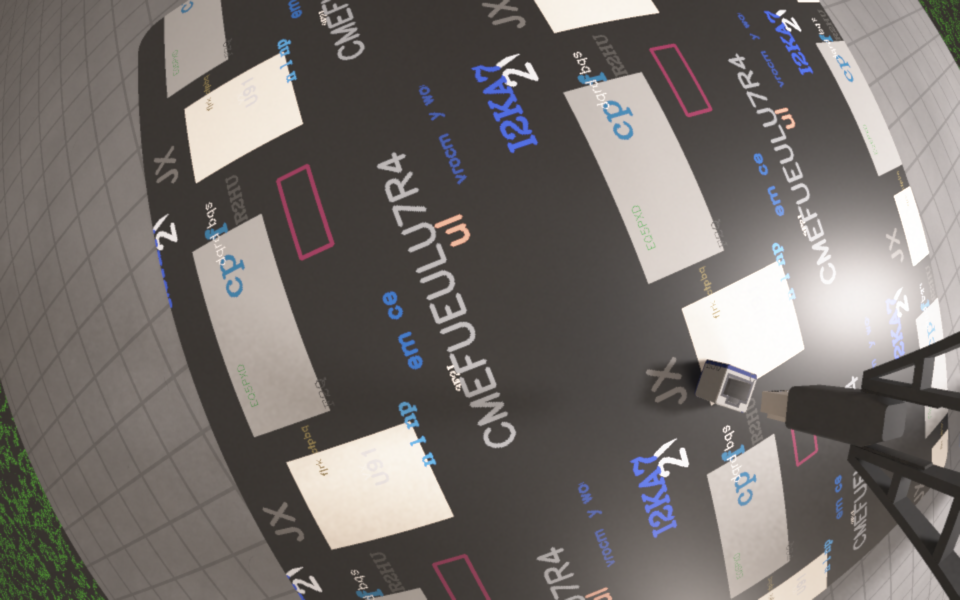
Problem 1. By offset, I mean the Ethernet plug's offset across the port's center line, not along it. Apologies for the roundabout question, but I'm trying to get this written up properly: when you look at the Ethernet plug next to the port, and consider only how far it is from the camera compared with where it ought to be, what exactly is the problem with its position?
It's too close to the camera
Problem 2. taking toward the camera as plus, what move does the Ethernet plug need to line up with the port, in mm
-4.5 mm
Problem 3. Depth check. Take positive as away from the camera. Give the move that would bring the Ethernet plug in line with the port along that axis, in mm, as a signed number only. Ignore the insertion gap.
+4.5
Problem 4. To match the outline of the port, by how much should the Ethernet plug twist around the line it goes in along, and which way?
Clockwise, 16°.
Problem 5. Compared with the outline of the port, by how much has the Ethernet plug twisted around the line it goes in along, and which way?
Anticlockwise, 16°.
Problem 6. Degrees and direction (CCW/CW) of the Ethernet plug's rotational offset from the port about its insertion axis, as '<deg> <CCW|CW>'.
16 CCW
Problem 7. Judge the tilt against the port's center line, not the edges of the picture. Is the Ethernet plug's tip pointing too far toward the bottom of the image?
Yes
